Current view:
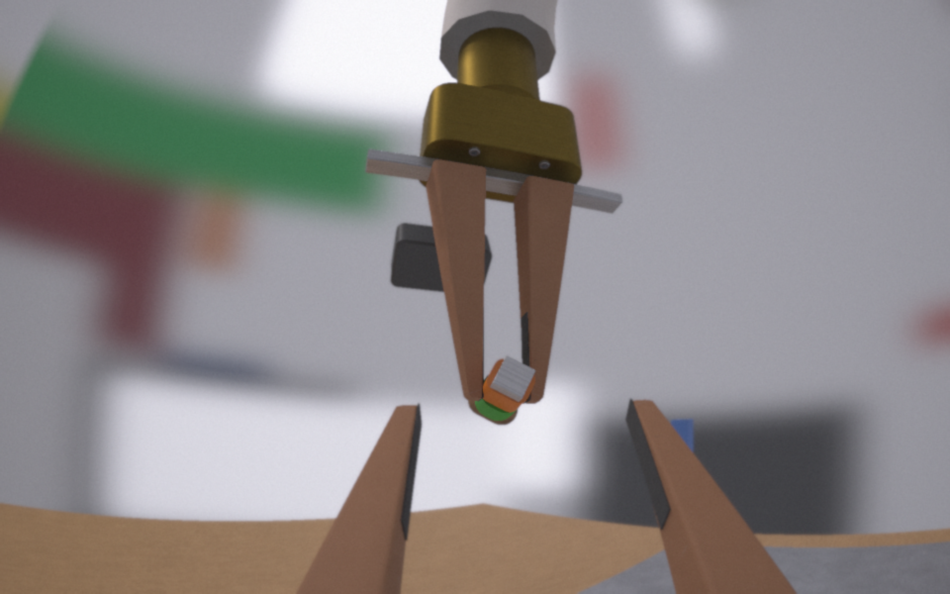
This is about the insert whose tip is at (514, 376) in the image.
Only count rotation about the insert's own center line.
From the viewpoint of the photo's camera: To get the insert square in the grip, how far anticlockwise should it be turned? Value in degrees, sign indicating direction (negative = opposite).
27

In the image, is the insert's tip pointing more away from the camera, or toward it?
Toward
